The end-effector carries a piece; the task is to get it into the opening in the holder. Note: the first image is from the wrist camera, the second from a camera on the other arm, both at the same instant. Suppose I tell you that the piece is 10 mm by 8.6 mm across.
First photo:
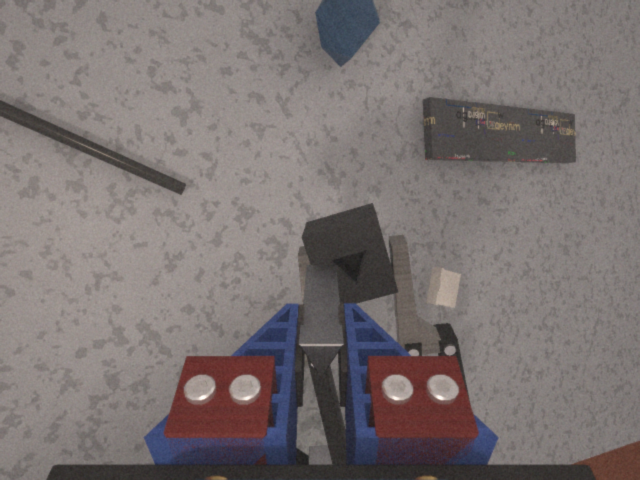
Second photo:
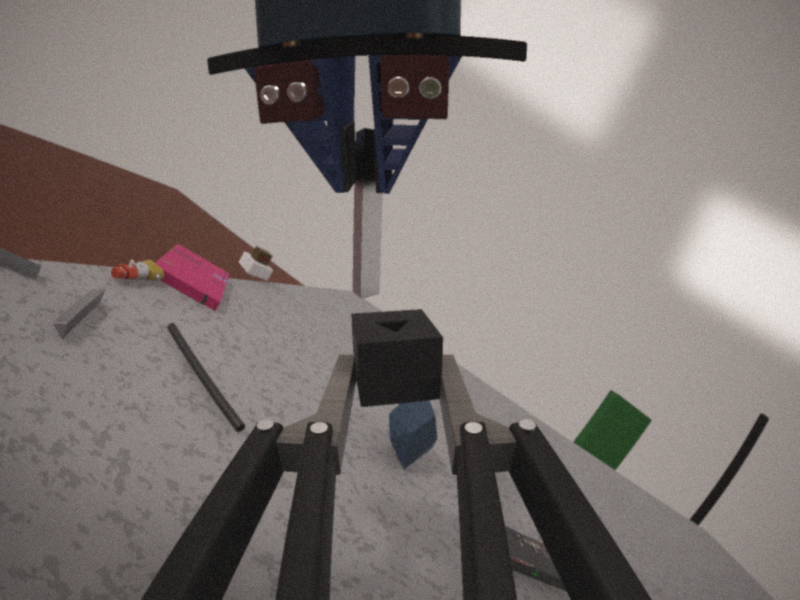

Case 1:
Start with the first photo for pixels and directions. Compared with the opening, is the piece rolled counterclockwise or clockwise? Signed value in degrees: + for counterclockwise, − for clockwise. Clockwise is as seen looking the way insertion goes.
-17
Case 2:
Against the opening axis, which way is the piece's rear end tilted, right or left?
right
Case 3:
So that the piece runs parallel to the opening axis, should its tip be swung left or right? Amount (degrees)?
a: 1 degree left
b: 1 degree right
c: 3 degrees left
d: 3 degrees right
d
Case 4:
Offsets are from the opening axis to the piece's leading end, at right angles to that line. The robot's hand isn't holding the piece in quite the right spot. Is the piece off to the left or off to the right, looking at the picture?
It's off to the left.
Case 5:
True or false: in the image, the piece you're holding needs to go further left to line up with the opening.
False
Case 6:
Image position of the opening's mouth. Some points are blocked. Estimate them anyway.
(350,265)
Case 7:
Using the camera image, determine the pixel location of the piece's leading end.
(321,272)
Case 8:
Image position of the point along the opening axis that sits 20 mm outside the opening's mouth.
(351,285)
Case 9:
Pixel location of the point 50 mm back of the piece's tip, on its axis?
(321,341)
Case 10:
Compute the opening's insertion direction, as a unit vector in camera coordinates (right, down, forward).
[0.04, -0.28, 0.96]
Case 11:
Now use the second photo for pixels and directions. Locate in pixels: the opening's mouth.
(393,324)
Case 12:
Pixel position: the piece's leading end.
(364,295)
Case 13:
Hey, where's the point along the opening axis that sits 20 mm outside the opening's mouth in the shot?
(392,269)
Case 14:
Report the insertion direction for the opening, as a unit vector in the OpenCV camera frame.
[0.01, 0.96, 0.30]
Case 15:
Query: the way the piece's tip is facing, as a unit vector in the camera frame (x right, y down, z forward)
[-0.04, 0.96, 0.28]
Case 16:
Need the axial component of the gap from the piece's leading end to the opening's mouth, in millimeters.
10 mm
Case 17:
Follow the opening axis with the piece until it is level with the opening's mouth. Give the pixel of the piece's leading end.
(365,322)
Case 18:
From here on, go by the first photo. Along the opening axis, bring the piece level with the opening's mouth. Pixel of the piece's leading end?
(322,262)
